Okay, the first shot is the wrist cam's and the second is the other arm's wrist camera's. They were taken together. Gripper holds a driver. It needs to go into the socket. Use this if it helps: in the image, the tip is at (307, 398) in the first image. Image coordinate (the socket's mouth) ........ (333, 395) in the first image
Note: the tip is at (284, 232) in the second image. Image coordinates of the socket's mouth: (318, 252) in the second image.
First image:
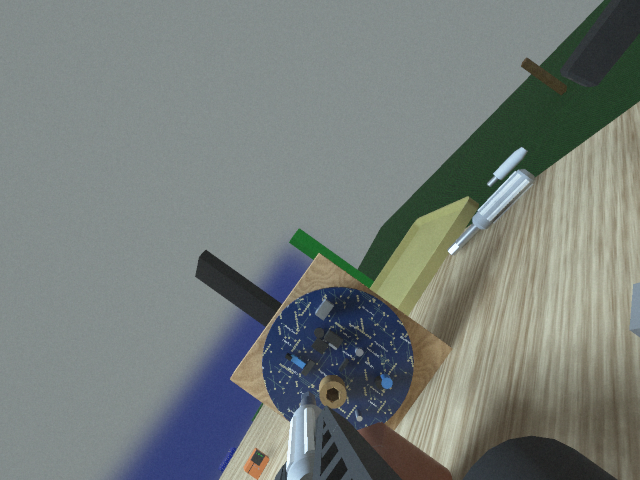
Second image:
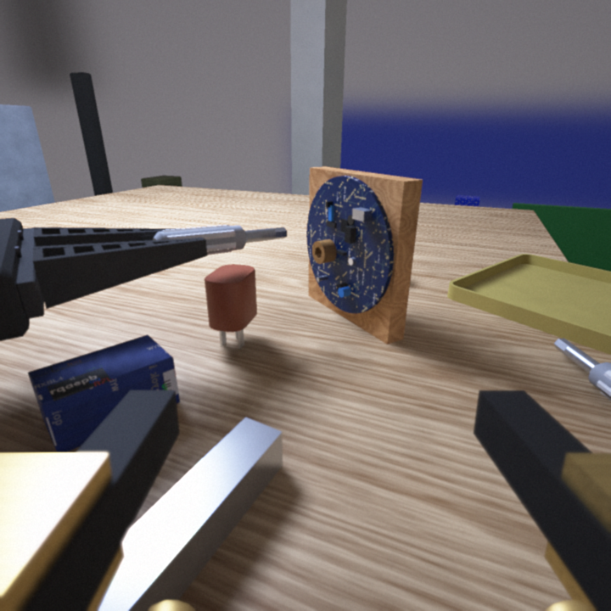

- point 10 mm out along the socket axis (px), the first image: (334, 402)
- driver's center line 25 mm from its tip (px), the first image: (308, 414)
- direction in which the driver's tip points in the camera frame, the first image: [-0.03, 0.15, 0.99]
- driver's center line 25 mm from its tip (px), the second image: (253, 236)
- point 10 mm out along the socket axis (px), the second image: (306, 254)
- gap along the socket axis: 27.2 mm
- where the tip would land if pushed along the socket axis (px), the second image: (318, 228)
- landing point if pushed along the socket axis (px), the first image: (308, 378)
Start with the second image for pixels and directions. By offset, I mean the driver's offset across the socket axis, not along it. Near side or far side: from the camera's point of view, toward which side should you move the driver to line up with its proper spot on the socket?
Far side
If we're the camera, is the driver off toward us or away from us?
toward us
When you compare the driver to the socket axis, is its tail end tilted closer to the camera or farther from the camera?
closer
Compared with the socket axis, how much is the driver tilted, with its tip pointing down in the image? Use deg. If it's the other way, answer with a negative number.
1.1
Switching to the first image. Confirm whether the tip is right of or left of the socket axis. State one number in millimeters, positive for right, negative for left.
-14.1
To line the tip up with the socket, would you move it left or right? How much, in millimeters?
14.1 mm right
